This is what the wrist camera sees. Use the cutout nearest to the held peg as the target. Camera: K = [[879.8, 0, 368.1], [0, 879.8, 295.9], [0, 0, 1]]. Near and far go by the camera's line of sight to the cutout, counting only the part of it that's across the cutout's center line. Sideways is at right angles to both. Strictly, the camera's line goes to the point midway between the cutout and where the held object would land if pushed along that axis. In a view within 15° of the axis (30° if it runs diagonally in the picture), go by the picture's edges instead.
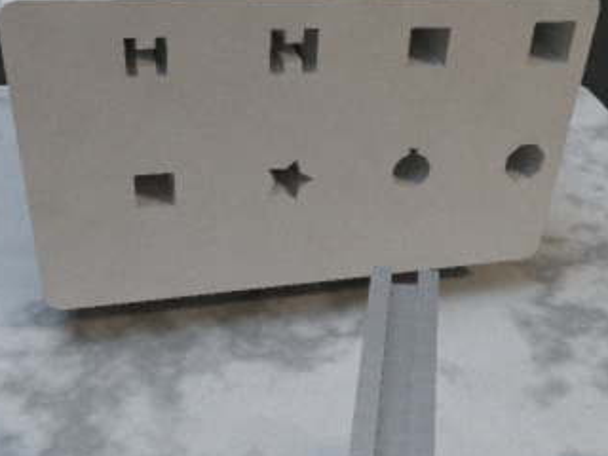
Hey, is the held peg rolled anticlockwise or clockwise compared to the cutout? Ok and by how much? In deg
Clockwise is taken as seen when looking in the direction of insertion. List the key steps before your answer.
Across its tip, its midline runs from (371,292) to (436,297)
Matched to the cutout, that would run from (371,290) to (435,298)
So it's rolled about 3° anticlockwise
So: 3 degrees anticlockwise
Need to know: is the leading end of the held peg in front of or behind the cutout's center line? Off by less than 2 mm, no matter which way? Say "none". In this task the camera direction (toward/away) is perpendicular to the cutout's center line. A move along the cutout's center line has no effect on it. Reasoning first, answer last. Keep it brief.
Tip at (403,294), cutout at (294,52)
Gap along the axis ≈ 86.4 mm
Pushed straight in, it lands at (292,86)
Its miss has a component of 28.8 px away from the viewer
Scale that way ≈ 3.69 px/mm
Offset = 28.8 / 3.69 = 7.8 mm
So: Behind
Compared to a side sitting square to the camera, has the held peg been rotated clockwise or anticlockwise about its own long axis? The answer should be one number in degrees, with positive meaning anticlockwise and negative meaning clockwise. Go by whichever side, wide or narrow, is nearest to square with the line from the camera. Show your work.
Across its tip, its midline runs from (371,292) to (436,297)
Square to the camera, that would run from (371,292) to (436,297)
So it's rolled about 0°
So: 0
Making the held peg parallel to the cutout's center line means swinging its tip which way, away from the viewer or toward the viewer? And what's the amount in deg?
11 degrees toward
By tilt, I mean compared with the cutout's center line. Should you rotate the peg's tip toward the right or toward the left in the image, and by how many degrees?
Toward the left, 19°
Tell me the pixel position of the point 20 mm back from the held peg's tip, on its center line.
(397,369)
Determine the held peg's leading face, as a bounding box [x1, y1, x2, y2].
[369, 266, 438, 322]
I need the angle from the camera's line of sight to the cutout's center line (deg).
27
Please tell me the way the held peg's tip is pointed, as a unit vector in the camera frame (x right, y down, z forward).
[0.08, -0.60, 0.79]
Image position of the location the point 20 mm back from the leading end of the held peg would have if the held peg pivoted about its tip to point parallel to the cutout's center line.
(443,369)
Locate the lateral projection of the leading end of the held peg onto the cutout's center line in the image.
(409,253)
